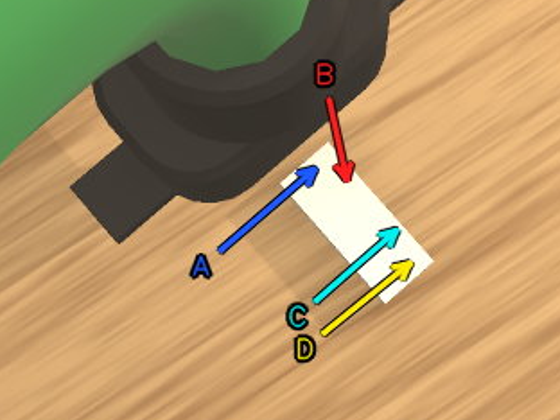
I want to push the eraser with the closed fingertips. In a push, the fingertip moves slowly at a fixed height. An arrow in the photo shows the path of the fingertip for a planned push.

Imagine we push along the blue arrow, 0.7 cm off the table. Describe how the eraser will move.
It slides, and turns clockwise by about 30° (seen from above).
